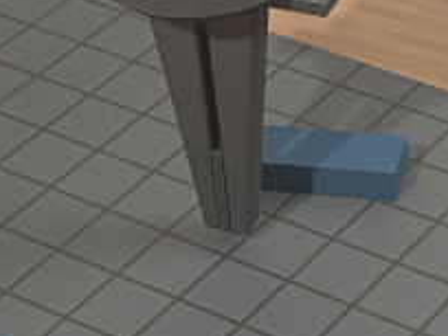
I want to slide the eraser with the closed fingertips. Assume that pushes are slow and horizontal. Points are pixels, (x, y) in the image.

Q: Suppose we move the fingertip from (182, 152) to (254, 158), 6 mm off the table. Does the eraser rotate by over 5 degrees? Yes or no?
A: No
